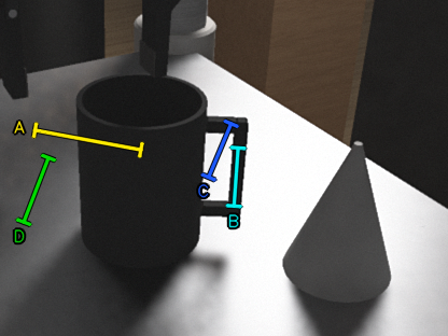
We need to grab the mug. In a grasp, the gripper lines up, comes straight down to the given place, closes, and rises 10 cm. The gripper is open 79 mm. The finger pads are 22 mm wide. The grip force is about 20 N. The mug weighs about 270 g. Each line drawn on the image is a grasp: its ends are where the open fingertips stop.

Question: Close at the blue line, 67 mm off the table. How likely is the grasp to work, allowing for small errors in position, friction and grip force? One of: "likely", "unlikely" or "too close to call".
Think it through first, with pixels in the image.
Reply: Open fingertips: [208, 177] and [231, 123]
Way in: clear.
The fingers overlap it by 37 mm from their tips.
Width at the pads: 14 mm
Once gripped, the pads press on it head-on.
Weight: about 270 g
Center of mass: [150, 179], 42 mm horizontally from the middle of where it's gripped
The pads can hold that.
Answer: likely
